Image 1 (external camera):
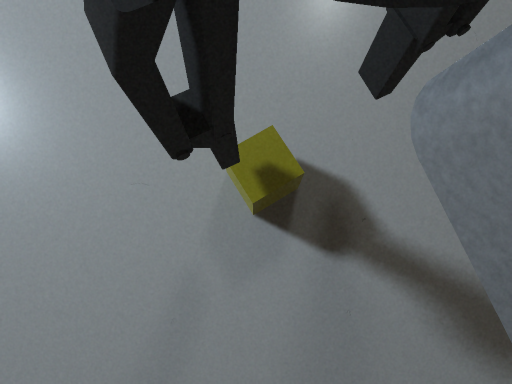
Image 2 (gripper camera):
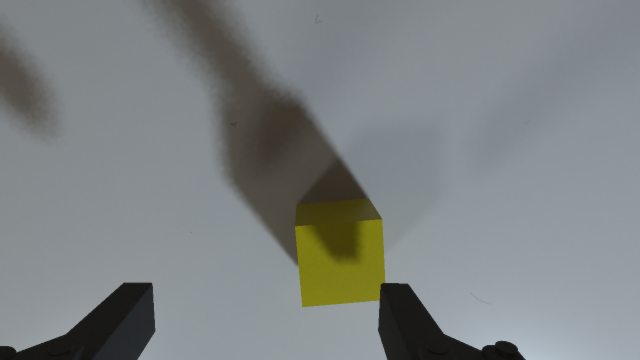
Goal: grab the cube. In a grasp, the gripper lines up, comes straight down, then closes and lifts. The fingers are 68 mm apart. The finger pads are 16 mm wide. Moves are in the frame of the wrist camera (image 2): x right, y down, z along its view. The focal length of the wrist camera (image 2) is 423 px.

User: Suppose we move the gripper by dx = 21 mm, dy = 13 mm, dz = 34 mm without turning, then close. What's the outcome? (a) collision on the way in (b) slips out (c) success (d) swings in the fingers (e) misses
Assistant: e
